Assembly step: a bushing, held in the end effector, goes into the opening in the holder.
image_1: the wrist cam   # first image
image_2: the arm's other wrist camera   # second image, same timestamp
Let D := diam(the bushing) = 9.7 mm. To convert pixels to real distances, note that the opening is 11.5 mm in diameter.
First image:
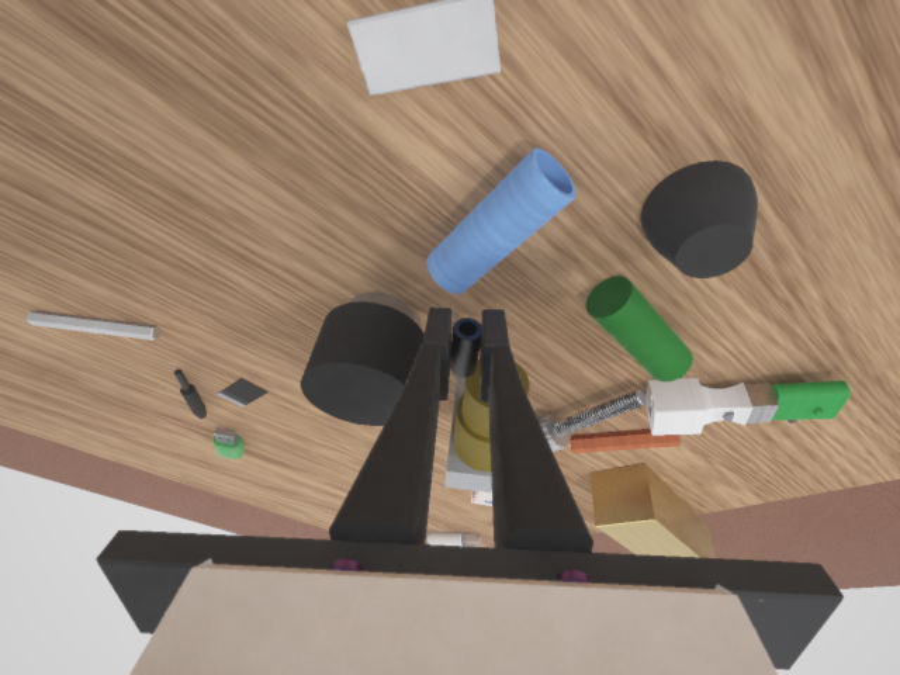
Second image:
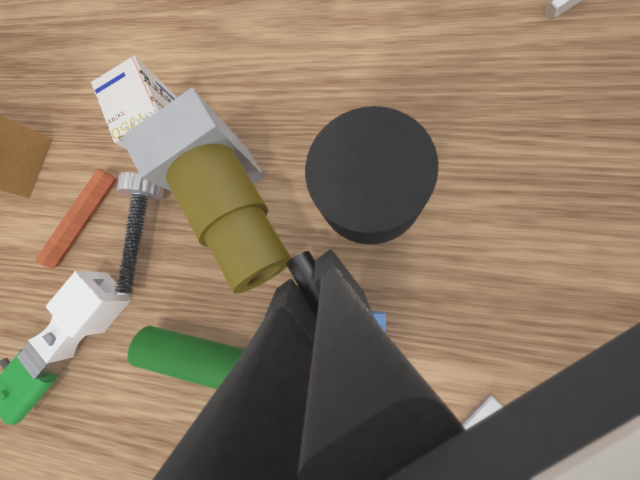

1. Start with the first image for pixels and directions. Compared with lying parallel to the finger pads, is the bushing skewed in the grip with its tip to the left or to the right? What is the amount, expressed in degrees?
3° left
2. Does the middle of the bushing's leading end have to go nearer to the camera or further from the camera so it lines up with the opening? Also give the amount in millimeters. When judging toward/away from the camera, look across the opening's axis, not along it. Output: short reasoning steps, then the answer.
The first image: tip at [463, 366], opening at [497, 381]
The second image: tip at [297, 258], opening at [263, 276]
Let g be the gap along the axis, d the offset away from the first image's camera, and s the offset to the right in the first image
s ≈ -13.0 mm
In the first image it looks 2.7 mm out along the axis: 0.57 g + 0.82 d + 0.06 s = 2.7
In the second image it looks 0.6 mm out along the axis: 0.98 g + 0.2 d + 0.04 s = 0.6
Solving: g = 0.3 mm, d = 4.0 mm
Answer: 4.0 mm nearer
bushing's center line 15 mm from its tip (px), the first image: [466, 341]
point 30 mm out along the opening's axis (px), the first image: [509, 326]
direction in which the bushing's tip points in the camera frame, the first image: [-0.05, 0.60, 0.80]
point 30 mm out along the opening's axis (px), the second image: [308, 354]
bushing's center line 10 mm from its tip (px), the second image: [311, 282]
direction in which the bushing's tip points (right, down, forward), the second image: [-0.51, -0.83, 0.25]
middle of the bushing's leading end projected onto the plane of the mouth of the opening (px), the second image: [297, 257]
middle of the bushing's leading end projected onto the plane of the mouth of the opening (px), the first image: [463, 366]
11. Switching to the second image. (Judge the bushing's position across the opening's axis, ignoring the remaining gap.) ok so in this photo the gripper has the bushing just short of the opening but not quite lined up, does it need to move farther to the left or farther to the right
farther to the left
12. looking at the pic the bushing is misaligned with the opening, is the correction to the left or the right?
to the left
